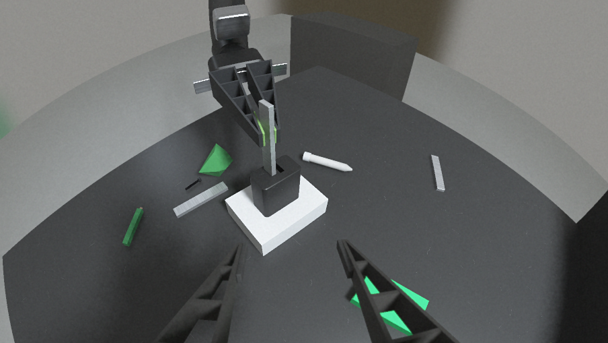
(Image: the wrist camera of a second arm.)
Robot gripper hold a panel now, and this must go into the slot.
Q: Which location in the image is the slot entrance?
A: (278, 167)
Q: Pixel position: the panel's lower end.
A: (269, 171)
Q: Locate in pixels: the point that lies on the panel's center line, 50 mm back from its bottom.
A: (267, 135)
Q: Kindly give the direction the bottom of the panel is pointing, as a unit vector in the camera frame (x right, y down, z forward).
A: [0.00, 0.68, 0.74]
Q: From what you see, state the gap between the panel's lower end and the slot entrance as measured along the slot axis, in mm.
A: 1.4 mm
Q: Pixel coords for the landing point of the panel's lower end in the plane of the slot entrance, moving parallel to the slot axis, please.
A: (269, 172)
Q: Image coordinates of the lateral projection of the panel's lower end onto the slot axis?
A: (278, 166)
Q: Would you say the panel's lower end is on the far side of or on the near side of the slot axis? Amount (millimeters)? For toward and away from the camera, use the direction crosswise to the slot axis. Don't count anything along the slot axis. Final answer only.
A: Near side, 6.4 mm
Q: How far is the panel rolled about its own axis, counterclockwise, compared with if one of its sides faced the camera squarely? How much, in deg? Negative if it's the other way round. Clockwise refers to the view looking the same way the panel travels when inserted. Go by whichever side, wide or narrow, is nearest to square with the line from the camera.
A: 35
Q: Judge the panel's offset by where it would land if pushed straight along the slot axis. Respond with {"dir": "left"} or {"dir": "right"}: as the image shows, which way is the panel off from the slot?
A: {"dir": "left"}
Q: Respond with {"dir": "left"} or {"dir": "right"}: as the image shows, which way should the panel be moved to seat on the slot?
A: {"dir": "right"}
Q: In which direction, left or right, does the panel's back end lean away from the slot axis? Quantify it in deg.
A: Left, 1 deg
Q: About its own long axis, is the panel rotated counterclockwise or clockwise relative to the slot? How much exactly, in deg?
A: Counterclockwise, 1 deg
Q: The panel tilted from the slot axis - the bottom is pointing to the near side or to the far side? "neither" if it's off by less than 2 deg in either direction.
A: neither
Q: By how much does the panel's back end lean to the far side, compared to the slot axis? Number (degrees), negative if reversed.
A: 1
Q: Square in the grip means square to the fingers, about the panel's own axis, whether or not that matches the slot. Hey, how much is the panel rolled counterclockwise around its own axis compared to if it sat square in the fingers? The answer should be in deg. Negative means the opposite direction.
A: 19
